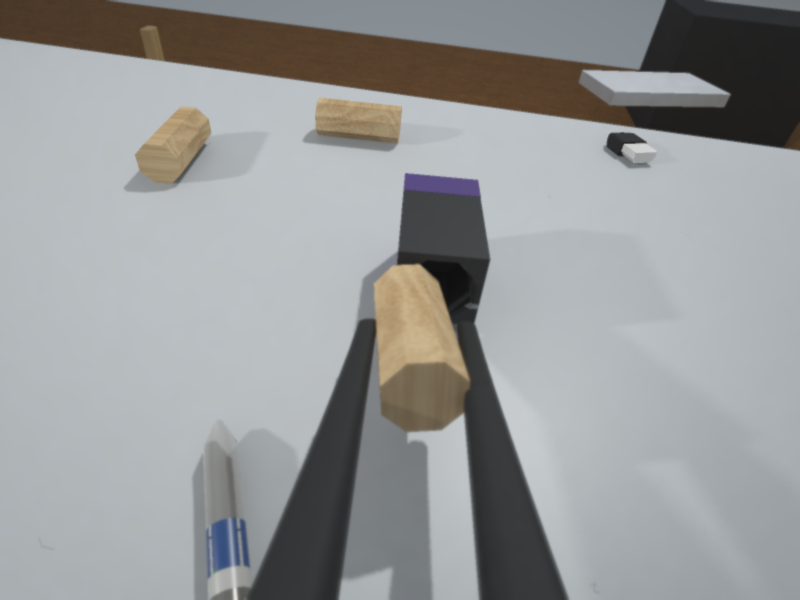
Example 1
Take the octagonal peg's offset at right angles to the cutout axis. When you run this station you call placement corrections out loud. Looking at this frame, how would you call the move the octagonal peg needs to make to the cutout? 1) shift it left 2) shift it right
2
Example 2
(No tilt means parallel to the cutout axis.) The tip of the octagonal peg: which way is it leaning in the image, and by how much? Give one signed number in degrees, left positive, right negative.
7°
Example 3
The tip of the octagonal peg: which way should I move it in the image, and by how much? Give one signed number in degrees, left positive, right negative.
-7°
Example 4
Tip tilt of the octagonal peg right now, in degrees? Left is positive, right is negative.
+7°
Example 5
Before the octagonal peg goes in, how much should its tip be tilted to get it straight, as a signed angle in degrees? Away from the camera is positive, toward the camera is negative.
-12°
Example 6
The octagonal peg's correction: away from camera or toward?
Away from the camera.
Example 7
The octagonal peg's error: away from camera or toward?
Toward the camera.
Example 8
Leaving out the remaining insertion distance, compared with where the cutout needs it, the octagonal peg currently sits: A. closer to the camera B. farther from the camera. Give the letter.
A
